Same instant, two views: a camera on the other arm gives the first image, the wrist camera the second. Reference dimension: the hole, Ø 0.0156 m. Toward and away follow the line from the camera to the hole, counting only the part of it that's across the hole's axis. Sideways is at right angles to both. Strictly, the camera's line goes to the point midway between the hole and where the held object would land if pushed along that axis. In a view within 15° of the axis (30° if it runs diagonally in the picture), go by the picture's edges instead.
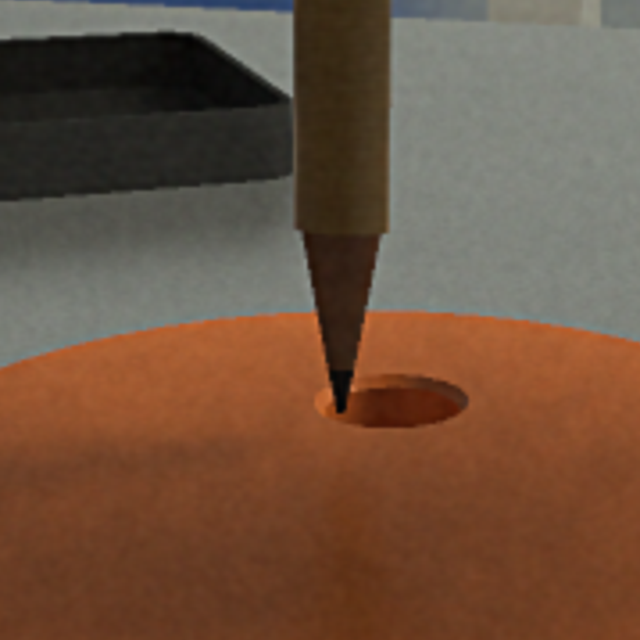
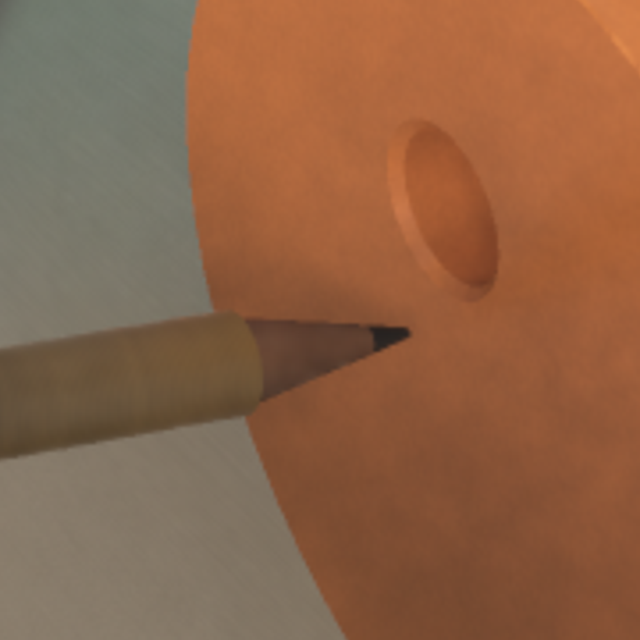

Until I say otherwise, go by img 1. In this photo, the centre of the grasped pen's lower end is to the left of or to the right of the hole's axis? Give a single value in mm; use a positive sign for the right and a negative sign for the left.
-5.7

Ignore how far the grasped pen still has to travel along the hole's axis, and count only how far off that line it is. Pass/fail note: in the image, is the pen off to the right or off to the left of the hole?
Off to the left

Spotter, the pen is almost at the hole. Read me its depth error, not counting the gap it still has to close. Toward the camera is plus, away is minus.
+12.2 mm

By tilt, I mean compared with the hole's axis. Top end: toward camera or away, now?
away

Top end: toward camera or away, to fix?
toward

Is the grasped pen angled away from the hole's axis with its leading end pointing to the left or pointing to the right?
left

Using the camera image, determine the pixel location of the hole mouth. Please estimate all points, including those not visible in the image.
(391, 400)

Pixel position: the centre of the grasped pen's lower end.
(340, 412)

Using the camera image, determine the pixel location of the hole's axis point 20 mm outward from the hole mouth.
(388, 225)

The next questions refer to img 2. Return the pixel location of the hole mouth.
(440, 209)

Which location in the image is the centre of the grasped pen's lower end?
(407, 332)

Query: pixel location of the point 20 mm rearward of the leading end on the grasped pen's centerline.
(226, 364)

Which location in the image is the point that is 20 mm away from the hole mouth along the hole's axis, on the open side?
(257, 270)

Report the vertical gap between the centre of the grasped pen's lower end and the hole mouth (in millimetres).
3.2

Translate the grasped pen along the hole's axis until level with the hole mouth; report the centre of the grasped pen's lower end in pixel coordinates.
(435, 323)

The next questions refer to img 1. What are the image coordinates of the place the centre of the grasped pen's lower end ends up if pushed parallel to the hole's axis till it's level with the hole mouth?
(341, 440)

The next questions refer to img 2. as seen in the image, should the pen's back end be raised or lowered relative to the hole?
it should be lowered.
